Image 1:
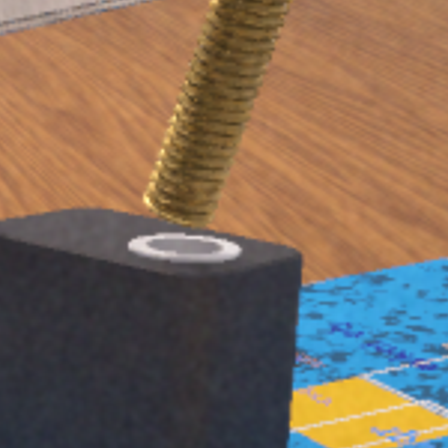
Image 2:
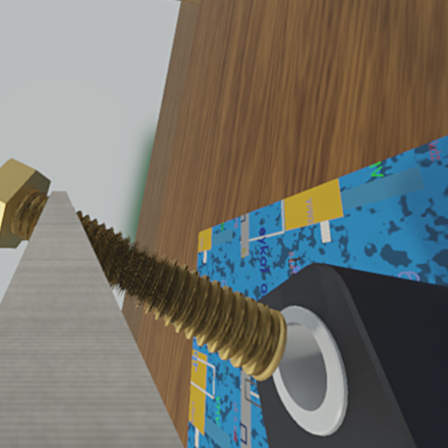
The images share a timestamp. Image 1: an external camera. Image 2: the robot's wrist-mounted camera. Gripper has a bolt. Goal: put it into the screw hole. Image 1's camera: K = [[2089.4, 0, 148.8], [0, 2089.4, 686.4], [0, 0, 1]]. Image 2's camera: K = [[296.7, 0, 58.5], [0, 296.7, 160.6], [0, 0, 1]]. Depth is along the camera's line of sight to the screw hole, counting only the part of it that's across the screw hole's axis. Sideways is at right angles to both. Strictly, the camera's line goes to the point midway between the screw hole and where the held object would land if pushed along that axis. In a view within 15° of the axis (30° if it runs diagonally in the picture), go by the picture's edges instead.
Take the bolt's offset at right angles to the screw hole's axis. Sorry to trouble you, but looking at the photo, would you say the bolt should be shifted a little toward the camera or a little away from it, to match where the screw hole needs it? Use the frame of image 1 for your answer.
away

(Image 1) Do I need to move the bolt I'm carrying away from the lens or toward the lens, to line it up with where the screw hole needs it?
I need to move it away from the lens.

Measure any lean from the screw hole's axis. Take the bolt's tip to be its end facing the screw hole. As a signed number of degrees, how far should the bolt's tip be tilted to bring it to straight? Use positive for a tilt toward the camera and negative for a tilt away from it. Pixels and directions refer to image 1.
+12.1°

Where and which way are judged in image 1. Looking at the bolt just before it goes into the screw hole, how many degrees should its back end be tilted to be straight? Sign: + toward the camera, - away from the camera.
-12.1°

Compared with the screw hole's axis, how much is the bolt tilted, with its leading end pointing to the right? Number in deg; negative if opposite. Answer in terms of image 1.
-15.6

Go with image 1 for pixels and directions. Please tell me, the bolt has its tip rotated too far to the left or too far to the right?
Too far to the left.
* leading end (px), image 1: [177, 211]
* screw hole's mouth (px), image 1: [185, 245]
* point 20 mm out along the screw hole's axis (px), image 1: [189, 170]
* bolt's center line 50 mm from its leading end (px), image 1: [239, 33]
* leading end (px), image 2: [269, 345]
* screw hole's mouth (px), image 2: [299, 363]
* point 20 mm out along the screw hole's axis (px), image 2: [224, 345]
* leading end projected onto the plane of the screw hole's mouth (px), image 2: [309, 355]
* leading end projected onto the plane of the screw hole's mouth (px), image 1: [175, 249]
